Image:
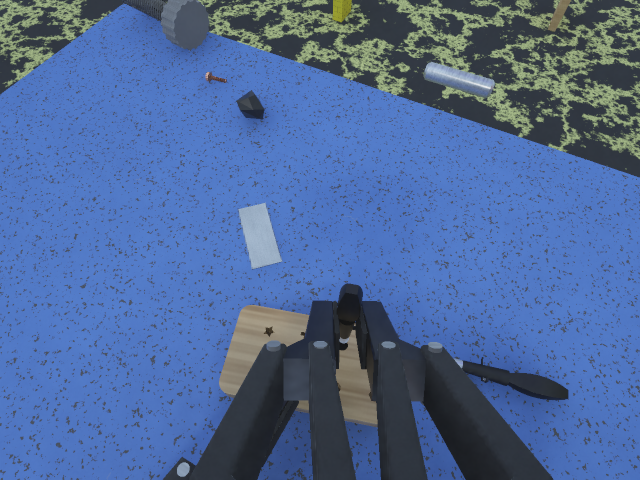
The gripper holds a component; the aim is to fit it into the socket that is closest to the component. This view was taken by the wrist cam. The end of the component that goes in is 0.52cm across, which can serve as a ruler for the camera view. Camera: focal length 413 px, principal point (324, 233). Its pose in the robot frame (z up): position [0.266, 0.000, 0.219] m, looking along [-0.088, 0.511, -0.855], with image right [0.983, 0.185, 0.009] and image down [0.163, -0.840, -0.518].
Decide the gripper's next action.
It's lined up and straight, so guide it straight in.
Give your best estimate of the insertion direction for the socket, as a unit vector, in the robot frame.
[0.00, 0.00, -1.00]
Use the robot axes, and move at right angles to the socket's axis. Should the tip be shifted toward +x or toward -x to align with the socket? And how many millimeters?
0 mm
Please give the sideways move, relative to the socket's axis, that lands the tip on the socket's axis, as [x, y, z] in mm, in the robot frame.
[0.0, 0.0, 0.0]
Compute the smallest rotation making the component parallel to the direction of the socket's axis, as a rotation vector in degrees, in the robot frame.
[0, 0, 0]
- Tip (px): (343, 338)
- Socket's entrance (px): (342, 345)
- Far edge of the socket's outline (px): (343, 339)
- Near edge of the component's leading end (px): (342, 343)
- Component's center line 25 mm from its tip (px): (346, 320)
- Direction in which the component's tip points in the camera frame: [-0.01, 0.52, 0.86]
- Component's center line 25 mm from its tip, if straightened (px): (346, 320)
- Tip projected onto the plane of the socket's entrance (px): (342, 345)
